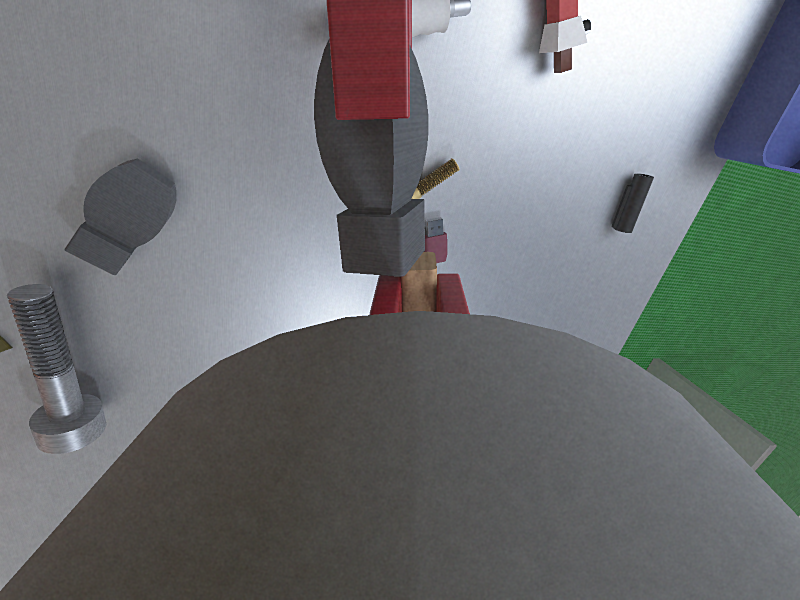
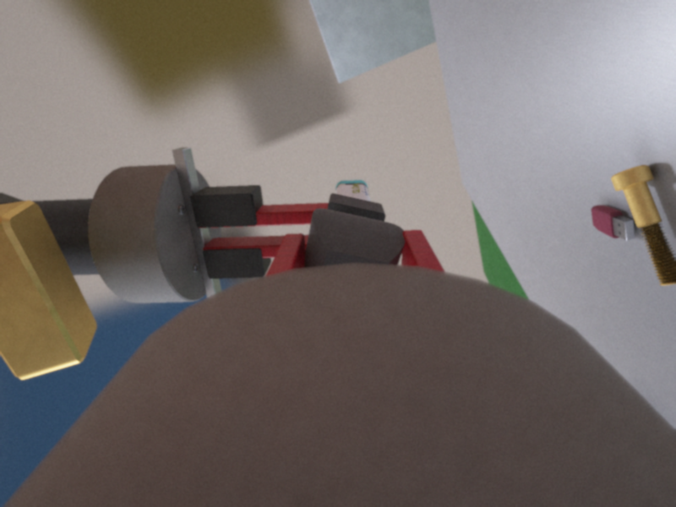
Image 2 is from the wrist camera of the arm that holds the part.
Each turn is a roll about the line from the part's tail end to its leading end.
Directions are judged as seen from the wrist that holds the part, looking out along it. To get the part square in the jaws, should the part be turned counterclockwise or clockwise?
Counterclockwise

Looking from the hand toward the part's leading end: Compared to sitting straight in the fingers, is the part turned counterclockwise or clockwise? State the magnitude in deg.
15° clockwise

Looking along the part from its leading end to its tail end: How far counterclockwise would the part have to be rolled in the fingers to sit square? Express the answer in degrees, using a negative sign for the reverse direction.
-15

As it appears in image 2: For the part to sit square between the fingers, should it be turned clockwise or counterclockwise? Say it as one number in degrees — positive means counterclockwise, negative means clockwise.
15
